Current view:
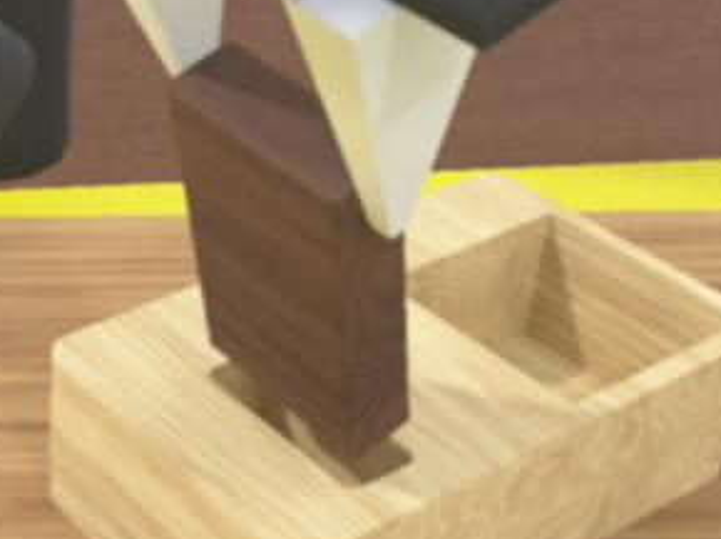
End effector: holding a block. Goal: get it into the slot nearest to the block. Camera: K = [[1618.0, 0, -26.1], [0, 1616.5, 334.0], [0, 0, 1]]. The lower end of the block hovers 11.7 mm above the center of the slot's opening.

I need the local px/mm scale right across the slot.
4.3
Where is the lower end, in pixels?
(306, 377)
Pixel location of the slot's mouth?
(307, 414)
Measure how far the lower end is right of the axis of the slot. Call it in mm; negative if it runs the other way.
-1.3
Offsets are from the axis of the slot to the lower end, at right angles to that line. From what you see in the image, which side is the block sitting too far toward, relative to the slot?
The left
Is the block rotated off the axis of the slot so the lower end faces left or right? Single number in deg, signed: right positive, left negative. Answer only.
8
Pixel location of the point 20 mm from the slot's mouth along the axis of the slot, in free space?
(316, 346)
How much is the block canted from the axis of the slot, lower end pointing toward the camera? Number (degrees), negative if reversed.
-16
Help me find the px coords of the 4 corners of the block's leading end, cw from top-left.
(204, 341), (263, 298), (415, 417), (353, 464)
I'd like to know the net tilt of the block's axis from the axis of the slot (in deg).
17
